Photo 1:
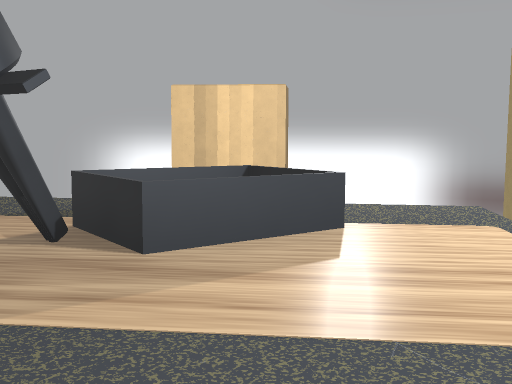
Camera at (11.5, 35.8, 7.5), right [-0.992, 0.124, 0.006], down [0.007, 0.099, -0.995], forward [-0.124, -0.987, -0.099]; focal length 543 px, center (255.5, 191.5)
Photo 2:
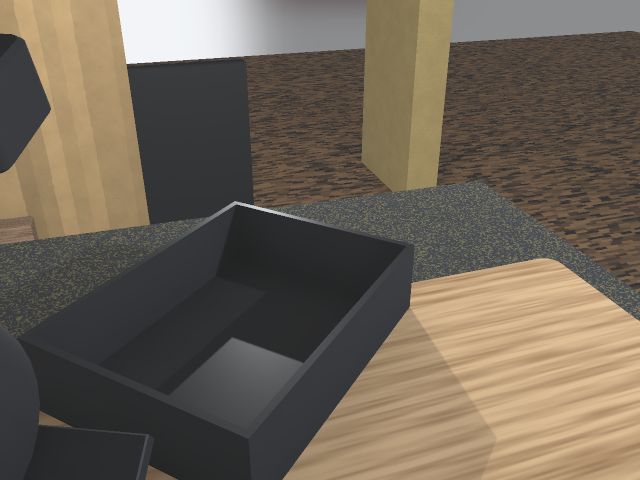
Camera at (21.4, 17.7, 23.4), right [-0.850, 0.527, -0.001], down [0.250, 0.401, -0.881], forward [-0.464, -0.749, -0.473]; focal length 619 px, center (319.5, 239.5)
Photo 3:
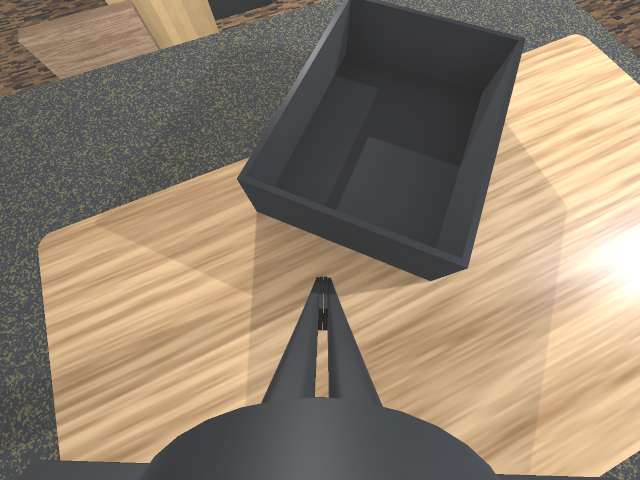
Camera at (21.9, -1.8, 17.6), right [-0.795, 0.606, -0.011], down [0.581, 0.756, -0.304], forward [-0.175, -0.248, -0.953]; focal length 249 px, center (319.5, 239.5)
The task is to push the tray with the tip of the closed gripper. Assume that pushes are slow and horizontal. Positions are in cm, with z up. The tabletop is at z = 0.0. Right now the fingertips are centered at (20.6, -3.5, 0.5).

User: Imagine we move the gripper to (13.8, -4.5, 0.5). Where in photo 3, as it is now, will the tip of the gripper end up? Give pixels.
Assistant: (387, 217)

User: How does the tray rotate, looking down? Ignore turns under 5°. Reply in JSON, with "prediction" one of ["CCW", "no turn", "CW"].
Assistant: {"prediction": "CCW"}
